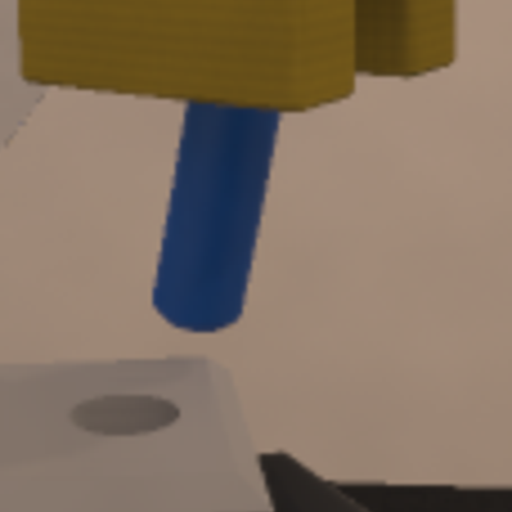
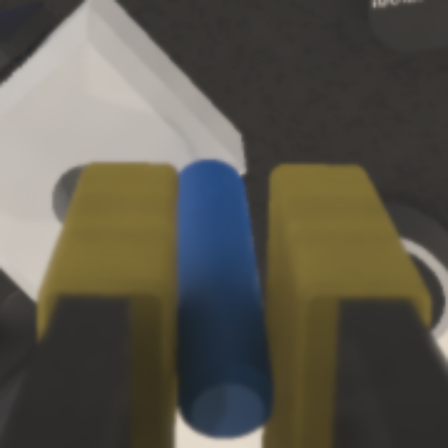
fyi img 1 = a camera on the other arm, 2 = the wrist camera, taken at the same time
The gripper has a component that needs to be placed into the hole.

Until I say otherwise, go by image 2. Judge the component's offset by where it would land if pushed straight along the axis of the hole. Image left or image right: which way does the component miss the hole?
Image right

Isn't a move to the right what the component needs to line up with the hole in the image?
No

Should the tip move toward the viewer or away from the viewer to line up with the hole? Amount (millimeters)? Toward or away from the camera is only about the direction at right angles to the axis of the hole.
Away, 4.7 mm

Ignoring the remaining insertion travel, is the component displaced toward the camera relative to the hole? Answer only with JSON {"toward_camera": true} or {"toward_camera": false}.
{"toward_camera": true}

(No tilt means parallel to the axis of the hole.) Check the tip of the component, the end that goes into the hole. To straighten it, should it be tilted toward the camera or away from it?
Away from it

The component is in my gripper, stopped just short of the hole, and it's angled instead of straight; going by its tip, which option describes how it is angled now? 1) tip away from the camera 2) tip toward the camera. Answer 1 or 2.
2

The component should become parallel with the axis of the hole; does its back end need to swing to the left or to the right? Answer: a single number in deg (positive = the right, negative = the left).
-4

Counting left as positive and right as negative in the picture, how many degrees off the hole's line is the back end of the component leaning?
-4°

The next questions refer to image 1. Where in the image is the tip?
(194, 318)

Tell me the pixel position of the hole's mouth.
(124, 414)

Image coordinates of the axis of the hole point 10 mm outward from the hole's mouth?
(120, 285)

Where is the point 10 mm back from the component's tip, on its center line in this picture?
(216, 202)

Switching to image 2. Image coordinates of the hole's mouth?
(90, 201)

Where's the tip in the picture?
(207, 185)

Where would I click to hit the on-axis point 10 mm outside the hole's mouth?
(78, 237)

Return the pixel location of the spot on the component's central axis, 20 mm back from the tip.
(218, 313)

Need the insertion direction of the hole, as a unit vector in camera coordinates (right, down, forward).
[0.00, -0.22, 0.98]

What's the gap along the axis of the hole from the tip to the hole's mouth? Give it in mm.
3.5 mm

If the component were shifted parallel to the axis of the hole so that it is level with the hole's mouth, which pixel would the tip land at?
(207, 174)

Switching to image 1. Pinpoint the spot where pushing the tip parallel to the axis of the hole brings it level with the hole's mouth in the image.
(195, 359)
